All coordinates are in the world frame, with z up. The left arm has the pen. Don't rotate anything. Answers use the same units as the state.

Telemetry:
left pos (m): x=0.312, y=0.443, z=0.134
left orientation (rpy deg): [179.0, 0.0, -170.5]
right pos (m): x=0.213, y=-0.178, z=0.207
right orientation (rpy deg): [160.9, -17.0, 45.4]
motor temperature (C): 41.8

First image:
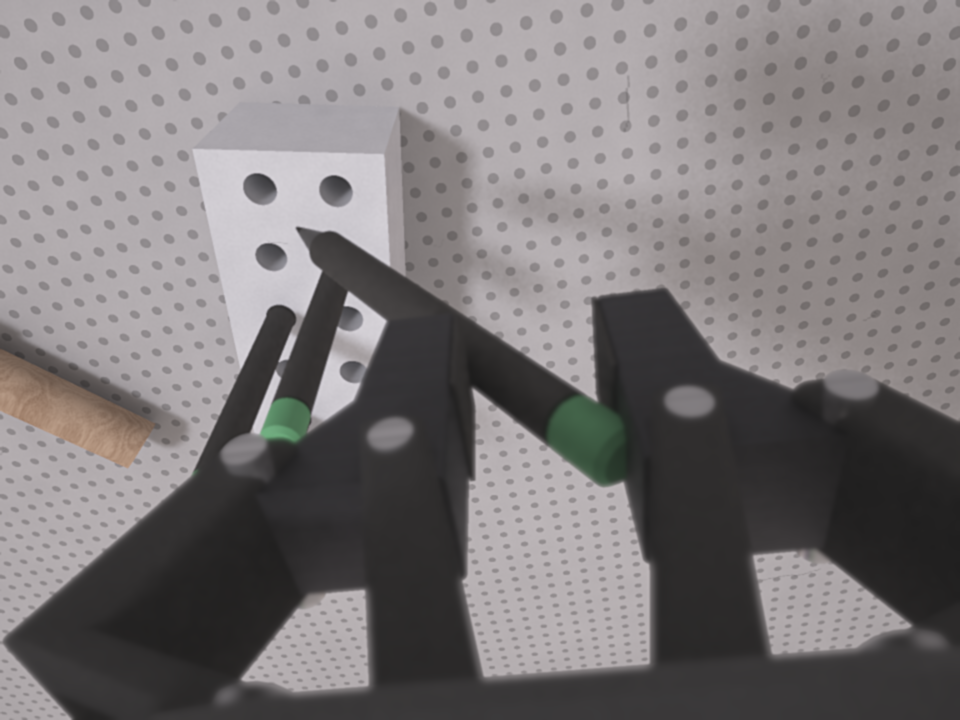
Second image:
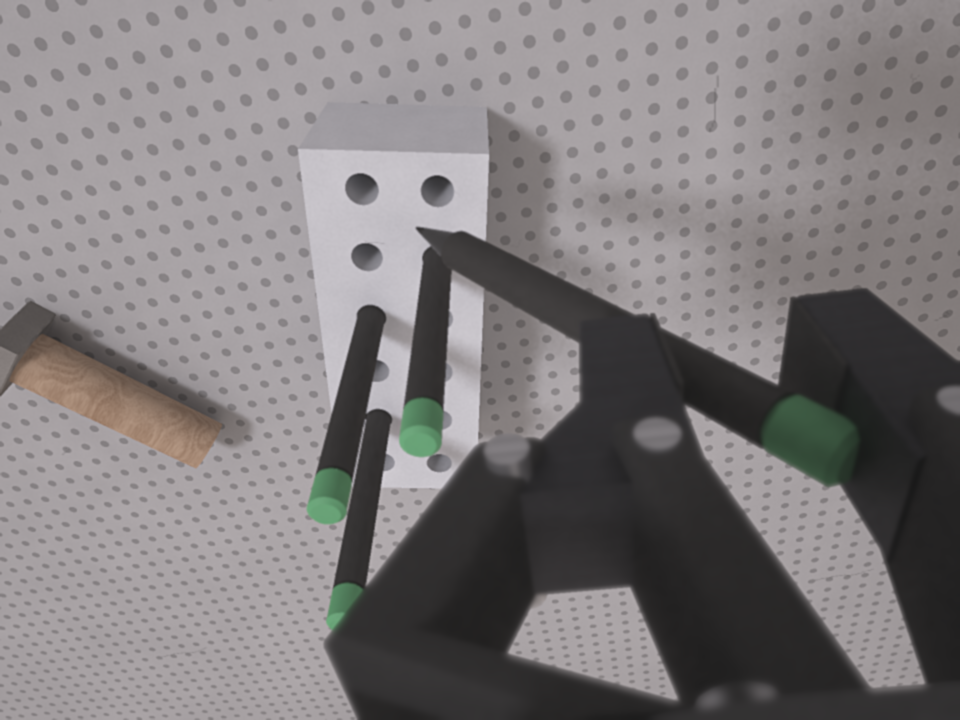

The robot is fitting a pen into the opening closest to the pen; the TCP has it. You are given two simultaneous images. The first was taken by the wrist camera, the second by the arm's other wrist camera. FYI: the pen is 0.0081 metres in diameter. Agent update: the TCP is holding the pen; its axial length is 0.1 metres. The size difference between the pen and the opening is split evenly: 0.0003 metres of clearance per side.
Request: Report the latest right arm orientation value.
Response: [160.9, -17.0, 45.4]

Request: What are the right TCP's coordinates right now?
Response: x=0.213, y=-0.178, z=0.207
